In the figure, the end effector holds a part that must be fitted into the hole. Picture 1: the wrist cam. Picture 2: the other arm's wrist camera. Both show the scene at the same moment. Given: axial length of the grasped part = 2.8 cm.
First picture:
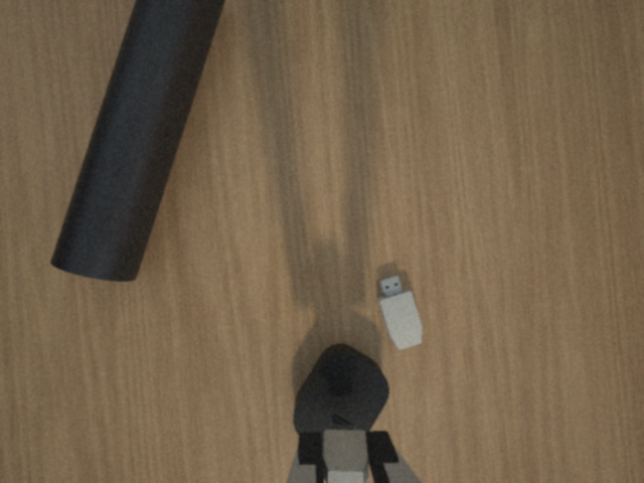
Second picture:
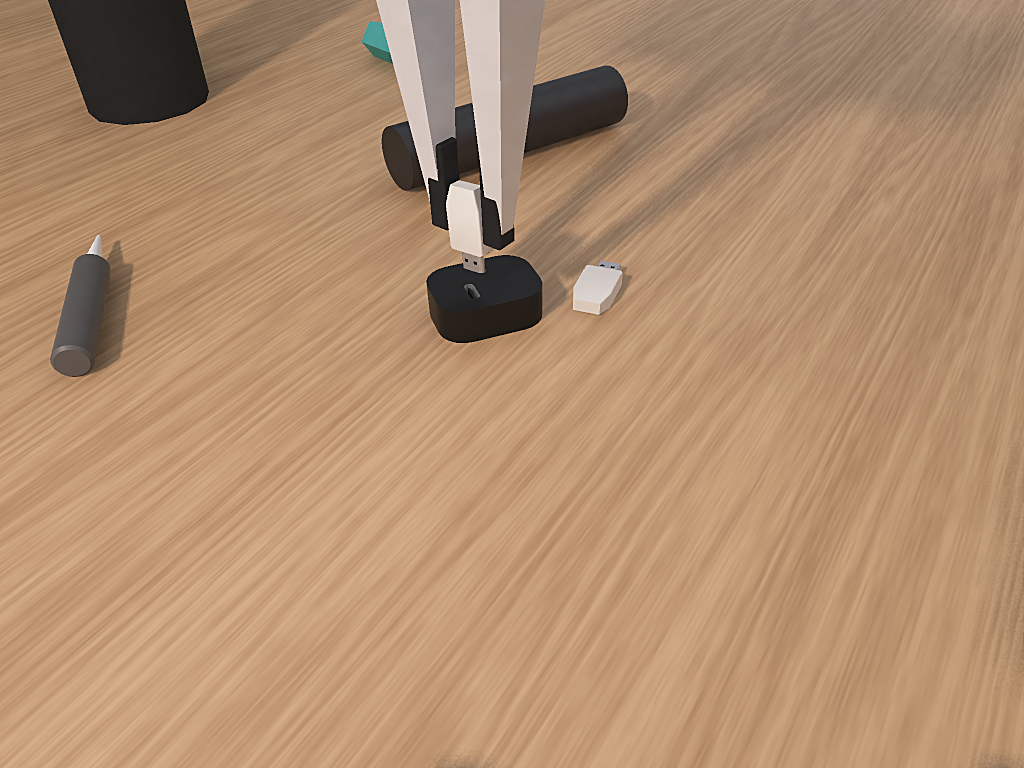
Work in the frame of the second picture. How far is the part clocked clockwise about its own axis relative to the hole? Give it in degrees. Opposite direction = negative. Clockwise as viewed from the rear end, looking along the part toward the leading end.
-32
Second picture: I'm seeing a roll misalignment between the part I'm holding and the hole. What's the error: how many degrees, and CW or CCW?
32° CCW
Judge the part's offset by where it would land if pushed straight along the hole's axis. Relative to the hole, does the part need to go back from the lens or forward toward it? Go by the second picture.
Forward toward the lens, 1.3 mm.
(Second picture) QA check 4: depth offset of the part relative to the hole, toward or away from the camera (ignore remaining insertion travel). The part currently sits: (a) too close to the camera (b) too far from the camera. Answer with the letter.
b
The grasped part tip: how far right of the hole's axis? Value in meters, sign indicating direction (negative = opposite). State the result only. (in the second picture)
+0.0012
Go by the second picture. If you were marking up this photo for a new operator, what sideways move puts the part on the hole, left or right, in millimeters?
Left, 1.2 mm
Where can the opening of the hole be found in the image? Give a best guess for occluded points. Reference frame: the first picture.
x=342, y=423
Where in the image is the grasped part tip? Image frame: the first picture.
x=344, y=428
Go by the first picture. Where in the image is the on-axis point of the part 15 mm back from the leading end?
x=345, y=452
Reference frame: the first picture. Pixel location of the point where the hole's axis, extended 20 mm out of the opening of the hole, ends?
x=348, y=456
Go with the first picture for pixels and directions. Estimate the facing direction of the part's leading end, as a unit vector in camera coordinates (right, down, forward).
[0.05, 0.05, 1.00]
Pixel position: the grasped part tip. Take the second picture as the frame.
x=474, y=269
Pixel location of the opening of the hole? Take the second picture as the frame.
x=472, y=291
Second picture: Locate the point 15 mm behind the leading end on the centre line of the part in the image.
x=469, y=225
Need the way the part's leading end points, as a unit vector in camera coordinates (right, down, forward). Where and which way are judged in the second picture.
[0.07, 0.81, 0.58]
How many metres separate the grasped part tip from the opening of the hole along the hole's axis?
0.0071 m
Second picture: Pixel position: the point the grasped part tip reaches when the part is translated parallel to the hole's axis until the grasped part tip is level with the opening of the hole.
x=475, y=288
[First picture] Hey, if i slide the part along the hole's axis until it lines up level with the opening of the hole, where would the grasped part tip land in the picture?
x=342, y=418
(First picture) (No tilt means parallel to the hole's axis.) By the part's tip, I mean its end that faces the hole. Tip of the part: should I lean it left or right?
Left.
